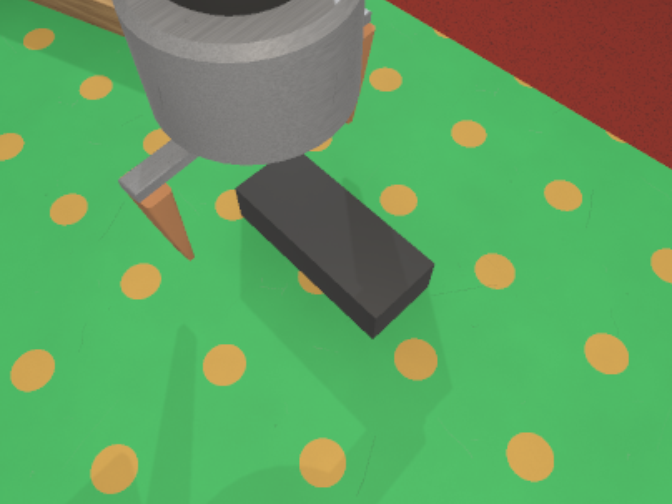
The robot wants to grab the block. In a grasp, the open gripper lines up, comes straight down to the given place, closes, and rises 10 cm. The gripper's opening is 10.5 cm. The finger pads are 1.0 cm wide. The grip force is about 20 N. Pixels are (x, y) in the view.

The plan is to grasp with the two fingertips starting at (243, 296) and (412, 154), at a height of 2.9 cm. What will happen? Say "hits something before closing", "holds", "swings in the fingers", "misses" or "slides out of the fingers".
misses
